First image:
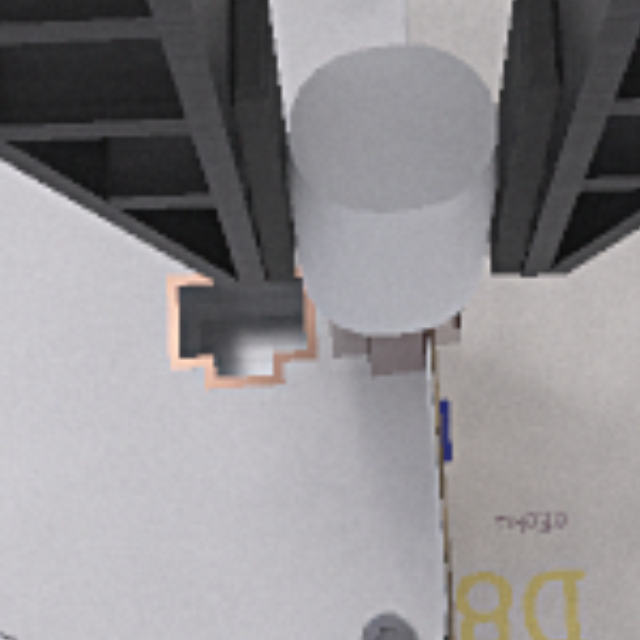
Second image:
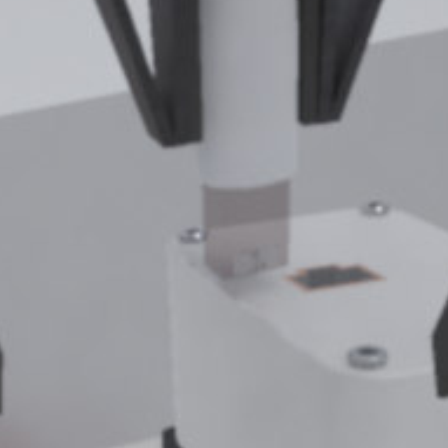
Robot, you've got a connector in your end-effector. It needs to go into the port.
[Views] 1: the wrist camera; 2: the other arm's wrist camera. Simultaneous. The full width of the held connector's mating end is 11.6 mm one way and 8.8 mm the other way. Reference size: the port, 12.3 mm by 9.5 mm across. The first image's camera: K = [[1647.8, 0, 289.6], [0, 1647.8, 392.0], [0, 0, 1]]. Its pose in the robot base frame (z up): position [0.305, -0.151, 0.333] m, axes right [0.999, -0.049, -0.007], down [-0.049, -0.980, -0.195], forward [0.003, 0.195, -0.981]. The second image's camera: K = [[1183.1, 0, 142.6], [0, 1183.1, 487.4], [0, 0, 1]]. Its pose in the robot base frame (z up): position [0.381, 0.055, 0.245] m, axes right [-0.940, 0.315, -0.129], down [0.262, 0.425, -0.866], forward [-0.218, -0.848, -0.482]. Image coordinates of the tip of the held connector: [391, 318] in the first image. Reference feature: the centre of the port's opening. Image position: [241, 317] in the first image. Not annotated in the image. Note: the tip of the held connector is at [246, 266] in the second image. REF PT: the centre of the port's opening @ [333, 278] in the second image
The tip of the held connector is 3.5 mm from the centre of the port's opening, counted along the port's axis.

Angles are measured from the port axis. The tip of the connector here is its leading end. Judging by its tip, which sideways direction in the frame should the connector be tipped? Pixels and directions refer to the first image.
Right

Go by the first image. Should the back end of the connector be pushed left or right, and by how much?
Left, 2°

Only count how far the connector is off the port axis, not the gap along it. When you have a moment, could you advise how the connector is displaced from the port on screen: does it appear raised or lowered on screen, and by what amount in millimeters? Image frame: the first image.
Lowered, 1 mm

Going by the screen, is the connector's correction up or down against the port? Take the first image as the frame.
The correction is up on the screen.

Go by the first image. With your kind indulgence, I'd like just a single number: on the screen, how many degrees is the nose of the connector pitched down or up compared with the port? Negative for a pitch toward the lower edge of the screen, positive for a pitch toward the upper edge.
-5°

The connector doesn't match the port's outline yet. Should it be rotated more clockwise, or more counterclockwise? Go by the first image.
It should be rotated more clockwise.

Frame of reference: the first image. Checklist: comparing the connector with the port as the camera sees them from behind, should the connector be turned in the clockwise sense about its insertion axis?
Yes

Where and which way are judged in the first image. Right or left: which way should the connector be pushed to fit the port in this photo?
It should be pushed to the left.

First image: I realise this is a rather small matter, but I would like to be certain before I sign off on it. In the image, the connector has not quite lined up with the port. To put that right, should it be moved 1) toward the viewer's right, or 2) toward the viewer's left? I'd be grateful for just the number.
2
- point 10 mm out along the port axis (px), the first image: [229, 291]
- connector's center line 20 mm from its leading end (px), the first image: [391, 240]
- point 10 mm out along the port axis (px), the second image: [335, 216]
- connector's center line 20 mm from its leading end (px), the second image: [245, 141]
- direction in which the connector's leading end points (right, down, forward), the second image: [0.06, 0.84, 0.54]
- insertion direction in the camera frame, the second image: [0.05, 0.88, 0.46]
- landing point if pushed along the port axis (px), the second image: [246, 287]
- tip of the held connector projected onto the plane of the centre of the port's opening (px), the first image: [392, 327]
